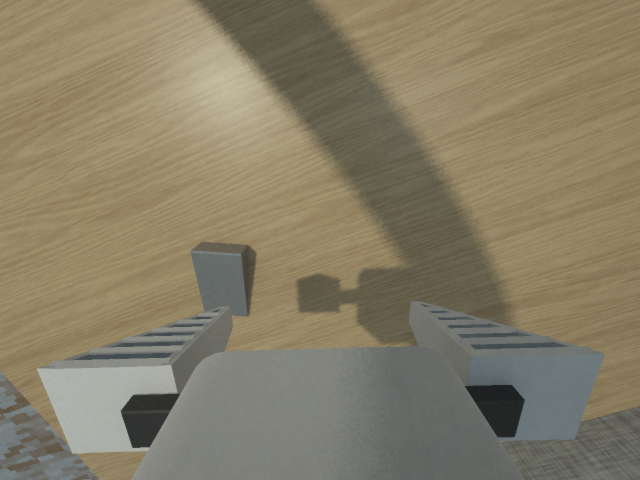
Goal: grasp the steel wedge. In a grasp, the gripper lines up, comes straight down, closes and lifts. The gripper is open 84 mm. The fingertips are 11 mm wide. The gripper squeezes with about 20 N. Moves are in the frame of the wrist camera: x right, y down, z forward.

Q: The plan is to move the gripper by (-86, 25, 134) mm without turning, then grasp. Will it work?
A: Yes

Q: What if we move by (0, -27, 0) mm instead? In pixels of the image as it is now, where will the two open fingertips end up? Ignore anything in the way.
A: (231, 258) and (409, 254)

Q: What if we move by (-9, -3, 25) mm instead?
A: (231, 298) and (379, 294)

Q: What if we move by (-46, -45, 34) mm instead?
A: (173, 224) and (313, 221)

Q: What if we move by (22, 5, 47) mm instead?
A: (290, 303) and (419, 300)

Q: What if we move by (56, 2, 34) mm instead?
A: (344, 303) and (484, 299)

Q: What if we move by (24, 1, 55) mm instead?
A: (294, 295) and (418, 291)

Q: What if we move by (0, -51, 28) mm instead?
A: (247, 213) and (393, 209)

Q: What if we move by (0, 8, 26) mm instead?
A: (246, 317) and (394, 313)
